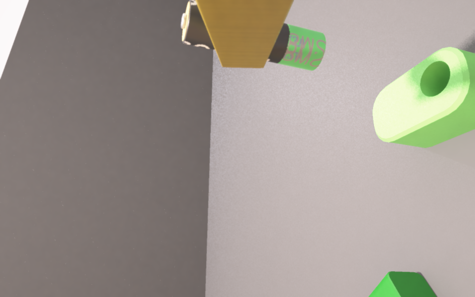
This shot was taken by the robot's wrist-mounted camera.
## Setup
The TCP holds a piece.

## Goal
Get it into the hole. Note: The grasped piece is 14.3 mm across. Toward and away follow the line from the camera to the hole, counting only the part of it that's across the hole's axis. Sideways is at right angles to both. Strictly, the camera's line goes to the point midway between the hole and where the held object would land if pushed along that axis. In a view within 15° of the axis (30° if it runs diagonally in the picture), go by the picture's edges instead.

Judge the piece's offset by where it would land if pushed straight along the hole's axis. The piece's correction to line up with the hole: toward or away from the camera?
Away

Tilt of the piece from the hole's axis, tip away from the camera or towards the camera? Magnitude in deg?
0°

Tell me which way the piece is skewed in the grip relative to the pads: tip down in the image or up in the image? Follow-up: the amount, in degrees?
0°

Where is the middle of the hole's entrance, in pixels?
(434, 79)

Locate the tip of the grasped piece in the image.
(316, 52)

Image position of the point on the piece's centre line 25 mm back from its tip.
(254, 37)

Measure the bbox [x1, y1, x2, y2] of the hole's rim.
[420, 60, 450, 96]

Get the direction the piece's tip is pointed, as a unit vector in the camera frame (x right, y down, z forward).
[0.95, 0.13, 0.28]

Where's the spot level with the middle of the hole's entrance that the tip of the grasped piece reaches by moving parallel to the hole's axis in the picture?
(438, 80)

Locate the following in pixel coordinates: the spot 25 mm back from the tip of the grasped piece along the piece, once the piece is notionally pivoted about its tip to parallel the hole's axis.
(254, 37)
